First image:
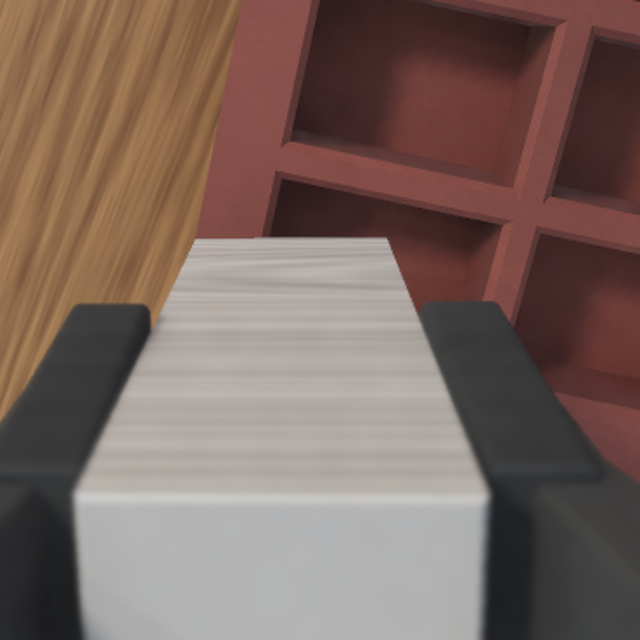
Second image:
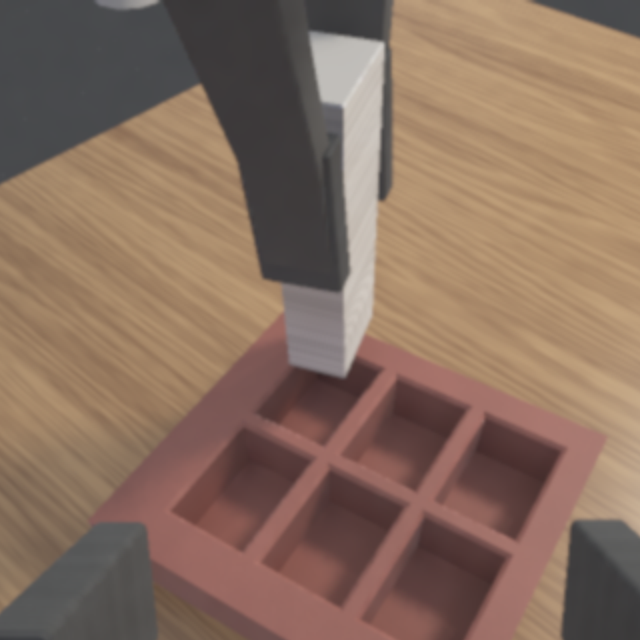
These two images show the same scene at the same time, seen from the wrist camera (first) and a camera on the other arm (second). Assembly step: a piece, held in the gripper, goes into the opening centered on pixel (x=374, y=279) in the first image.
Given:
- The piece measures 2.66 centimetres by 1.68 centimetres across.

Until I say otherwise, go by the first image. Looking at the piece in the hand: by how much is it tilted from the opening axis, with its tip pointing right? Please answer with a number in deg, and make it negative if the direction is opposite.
-1

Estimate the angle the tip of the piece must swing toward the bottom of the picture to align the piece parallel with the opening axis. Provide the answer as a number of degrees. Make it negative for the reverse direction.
0

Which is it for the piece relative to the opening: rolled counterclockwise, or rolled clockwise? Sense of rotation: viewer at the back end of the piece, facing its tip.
Counterclockwise

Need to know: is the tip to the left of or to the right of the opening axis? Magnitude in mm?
12.3 mm left

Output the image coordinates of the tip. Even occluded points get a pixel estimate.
(291, 295)

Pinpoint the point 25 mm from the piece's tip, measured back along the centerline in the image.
(289, 353)

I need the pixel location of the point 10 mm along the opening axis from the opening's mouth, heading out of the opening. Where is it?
(379, 297)

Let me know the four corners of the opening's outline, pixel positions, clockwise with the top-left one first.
(281, 179), (504, 226), (464, 375), (249, 329)

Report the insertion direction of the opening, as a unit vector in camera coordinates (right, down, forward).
[0.05, -0.22, 0.97]

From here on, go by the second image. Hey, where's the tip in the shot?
(331, 340)

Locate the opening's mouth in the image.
(318, 389)

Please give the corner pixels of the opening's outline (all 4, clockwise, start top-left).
(315, 340), (380, 369), (322, 444), (254, 411)

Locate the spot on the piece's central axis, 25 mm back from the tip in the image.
(330, 272)

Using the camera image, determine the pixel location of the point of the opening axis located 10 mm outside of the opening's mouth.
(317, 366)

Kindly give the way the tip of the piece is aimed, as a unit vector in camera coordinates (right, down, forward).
[0.01, 0.54, 0.84]

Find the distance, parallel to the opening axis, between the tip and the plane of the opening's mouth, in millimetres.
8.9 mm

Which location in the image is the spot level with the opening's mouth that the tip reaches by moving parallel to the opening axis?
(332, 361)

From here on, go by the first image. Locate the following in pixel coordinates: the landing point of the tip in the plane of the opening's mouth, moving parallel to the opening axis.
(292, 279)

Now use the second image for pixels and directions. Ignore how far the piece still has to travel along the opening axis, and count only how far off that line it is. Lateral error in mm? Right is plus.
4.4 mm

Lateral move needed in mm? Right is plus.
-4.4 mm
